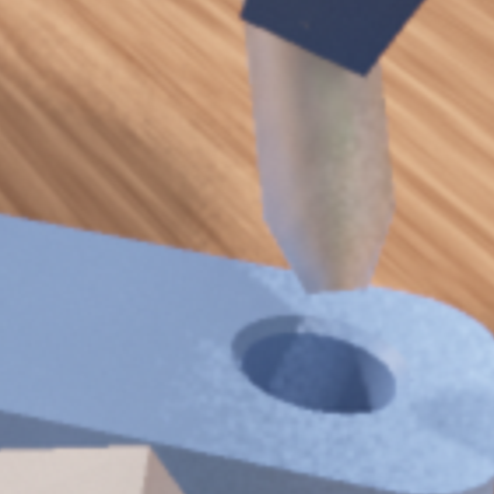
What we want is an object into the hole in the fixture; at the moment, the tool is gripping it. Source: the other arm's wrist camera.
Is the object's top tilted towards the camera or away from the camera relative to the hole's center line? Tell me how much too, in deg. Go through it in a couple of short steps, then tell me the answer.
If it were straight, the object would be seen about 61° from end-on
It's seen about 89° from end-on
Its top leans 89 - 61 = 28° away from the camera, so its leading end points towards the camera
Final answer: Away, 28 deg

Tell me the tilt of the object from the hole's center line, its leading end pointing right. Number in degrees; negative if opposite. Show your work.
Leading end at (337, 291)
20 mm back along its center line: (317, 103)
If it were straight, that would be at (373, 120)
The difference has a component of 59.9 px left
At about 9.79 px/mm, that's 59.9 / 9.79 = 6.1 mm
Its top leans asin(6.1 / 20) = 18° that way, so its leading end points right
Final answer: 18

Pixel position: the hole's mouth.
(321, 362)

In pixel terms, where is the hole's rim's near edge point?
(312, 403)

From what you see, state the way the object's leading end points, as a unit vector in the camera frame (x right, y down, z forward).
[0.10, 0.99, -0.01]

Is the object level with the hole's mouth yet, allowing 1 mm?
No

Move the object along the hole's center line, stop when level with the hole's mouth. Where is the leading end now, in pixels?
(319, 371)
